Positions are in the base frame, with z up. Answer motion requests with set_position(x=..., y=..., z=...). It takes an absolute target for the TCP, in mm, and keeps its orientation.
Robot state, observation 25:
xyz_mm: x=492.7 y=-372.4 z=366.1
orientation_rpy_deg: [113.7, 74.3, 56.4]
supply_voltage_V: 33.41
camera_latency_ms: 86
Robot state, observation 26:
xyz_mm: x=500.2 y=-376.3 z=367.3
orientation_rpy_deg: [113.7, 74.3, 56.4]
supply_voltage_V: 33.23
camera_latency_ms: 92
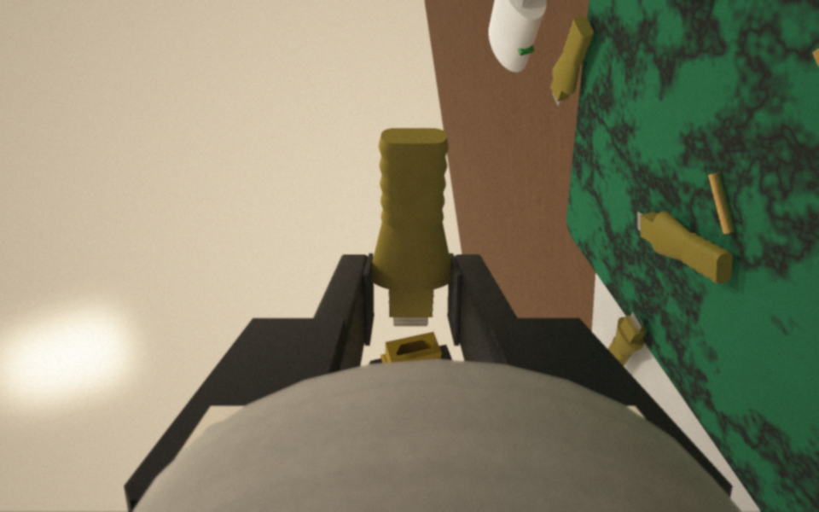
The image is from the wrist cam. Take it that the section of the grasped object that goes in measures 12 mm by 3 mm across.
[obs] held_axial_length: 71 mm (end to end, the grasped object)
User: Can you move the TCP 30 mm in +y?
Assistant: set_position(x=500.2, y=-346.3, z=367.3)
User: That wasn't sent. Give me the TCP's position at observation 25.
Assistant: x=492.7 y=-372.4 z=366.1
